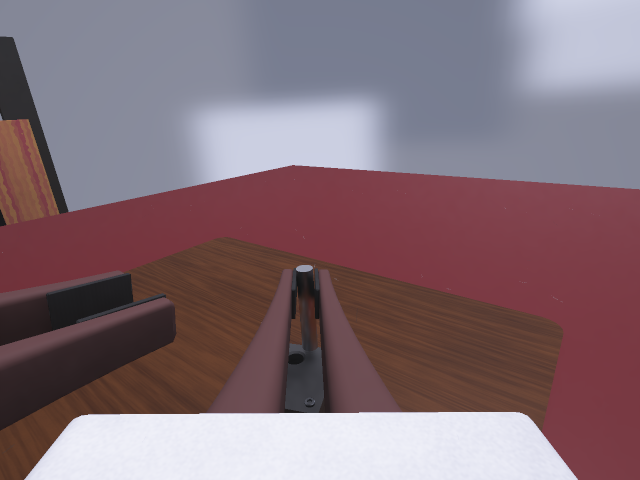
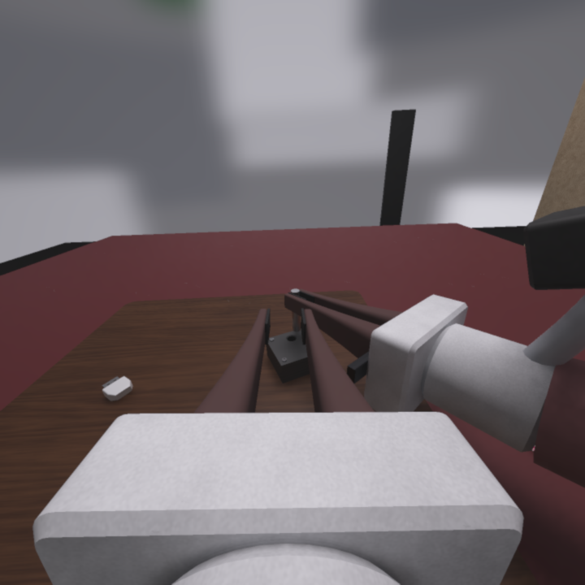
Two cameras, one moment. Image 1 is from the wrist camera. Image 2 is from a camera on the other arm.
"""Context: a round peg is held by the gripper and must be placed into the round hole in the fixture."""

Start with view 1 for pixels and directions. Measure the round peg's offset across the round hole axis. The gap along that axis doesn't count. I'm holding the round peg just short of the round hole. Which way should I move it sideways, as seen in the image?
Left.
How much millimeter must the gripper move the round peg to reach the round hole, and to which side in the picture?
8.9 mm to the left
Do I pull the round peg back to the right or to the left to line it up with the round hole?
left
